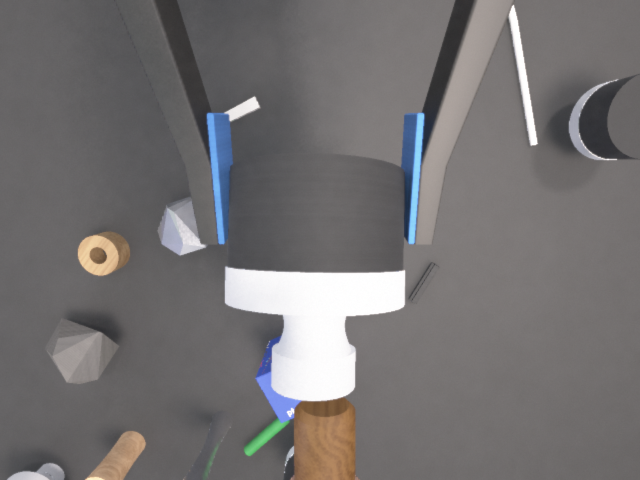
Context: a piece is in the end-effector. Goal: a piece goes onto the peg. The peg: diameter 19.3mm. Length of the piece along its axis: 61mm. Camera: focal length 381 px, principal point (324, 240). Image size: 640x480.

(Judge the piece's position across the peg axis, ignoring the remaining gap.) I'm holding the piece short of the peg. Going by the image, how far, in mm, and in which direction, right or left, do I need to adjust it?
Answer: 3.5 mm, right

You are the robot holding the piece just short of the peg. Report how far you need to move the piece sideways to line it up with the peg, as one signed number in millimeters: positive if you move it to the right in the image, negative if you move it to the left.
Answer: +3.5 mm

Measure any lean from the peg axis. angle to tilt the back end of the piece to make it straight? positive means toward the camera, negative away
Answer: +5°

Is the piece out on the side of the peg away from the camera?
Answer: No

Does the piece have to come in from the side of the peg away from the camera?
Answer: No
